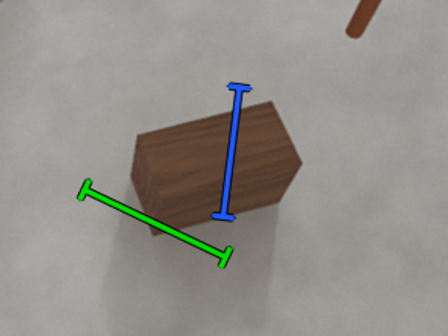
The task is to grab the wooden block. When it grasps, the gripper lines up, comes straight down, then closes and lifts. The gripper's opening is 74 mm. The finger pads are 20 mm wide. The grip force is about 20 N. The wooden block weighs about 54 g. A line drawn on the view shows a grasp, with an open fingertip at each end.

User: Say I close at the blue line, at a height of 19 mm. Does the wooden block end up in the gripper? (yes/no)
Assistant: yes
